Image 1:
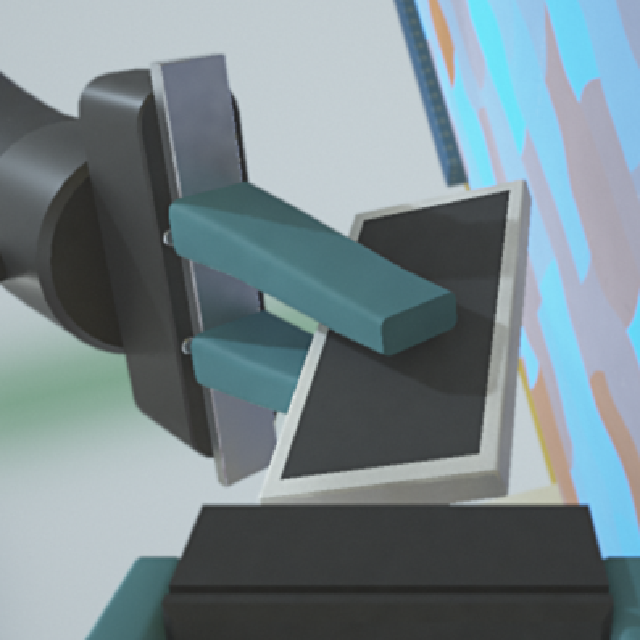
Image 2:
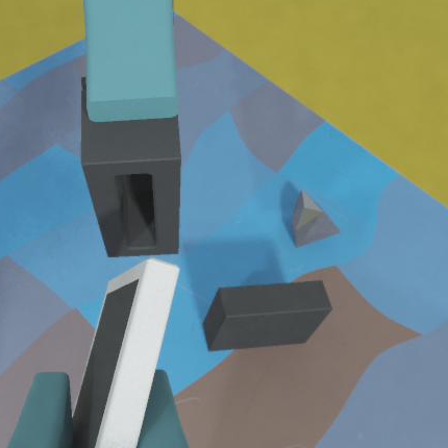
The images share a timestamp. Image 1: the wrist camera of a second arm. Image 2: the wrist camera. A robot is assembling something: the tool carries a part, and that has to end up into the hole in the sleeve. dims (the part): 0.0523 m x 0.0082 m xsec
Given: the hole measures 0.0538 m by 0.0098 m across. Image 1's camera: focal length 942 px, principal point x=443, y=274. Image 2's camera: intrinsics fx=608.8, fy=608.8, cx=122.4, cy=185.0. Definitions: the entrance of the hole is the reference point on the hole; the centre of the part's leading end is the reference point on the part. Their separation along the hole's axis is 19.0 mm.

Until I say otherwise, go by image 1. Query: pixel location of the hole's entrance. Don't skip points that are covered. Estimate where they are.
x=397, y=560
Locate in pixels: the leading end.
x=379, y=500
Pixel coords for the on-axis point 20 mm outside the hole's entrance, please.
x=401, y=497
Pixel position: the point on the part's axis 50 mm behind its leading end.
x=414, y=335
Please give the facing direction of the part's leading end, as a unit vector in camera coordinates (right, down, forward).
[-0.12, 0.61, -0.78]
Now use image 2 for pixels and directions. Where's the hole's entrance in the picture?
x=138, y=217
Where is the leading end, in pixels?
x=139, y=273
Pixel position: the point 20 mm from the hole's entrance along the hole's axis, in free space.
x=140, y=282
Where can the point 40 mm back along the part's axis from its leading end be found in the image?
x=100, y=424
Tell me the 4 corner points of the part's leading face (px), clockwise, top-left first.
x=111, y=280, x=150, y=257, x=178, y=265, x=132, y=286
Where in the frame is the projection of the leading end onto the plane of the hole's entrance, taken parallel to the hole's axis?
x=137, y=210
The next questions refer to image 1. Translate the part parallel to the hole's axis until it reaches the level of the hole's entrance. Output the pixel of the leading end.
x=372, y=560
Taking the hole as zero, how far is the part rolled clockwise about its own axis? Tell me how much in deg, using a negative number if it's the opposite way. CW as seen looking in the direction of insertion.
+17
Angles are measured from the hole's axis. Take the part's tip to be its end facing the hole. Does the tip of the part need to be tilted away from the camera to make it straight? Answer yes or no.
no
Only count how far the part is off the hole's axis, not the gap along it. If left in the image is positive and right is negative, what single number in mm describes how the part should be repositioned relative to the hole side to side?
-4 mm
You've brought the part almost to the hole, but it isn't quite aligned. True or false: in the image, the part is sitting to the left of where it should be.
True
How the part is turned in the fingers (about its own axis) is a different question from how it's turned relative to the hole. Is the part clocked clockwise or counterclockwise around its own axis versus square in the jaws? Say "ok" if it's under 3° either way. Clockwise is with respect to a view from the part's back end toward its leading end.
Clockwise
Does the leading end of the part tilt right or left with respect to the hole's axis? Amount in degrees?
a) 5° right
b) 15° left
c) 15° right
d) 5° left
d
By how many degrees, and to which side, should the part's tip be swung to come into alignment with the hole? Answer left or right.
5 degrees, right
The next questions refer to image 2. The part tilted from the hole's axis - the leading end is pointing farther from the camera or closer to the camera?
Closer
